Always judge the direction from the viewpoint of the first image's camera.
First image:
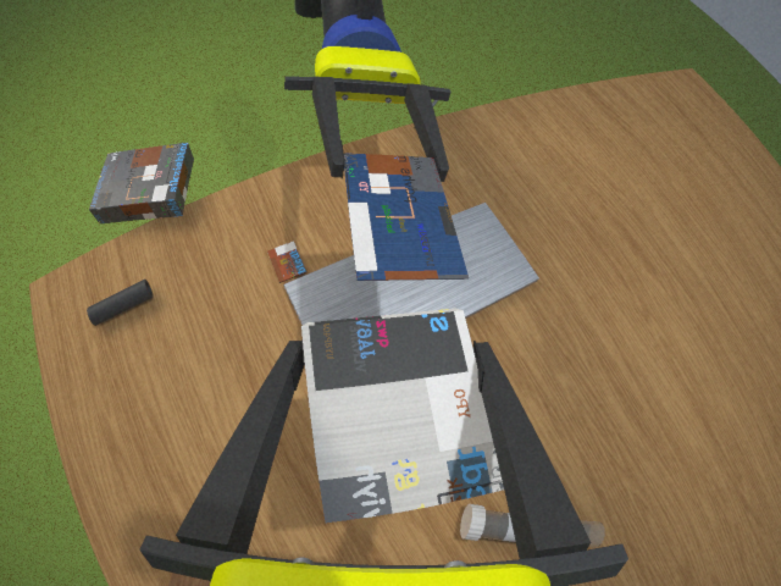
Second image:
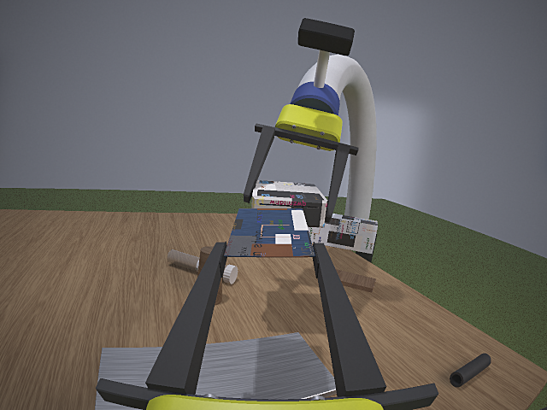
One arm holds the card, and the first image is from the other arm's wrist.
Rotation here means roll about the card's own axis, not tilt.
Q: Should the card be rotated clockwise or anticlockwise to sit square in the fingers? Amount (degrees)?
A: 0.0 degrees
